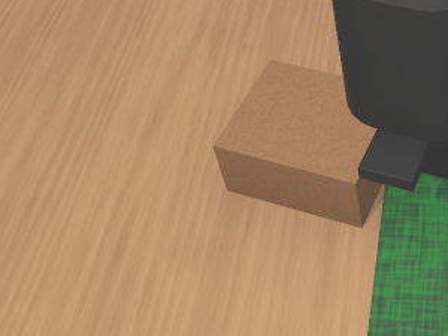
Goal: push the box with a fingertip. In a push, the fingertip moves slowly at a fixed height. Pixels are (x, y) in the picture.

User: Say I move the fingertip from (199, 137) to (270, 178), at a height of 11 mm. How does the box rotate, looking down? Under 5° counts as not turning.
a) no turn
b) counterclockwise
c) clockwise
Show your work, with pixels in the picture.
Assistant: In the picture, it goes mostly right.
The center of mass is at (314, 140). Projected to the push's height, it's at (315, 145).
The push's line passes below the center of mass.
Pushing right, below the center of mass, turns it counterclockwise.
Answer: b
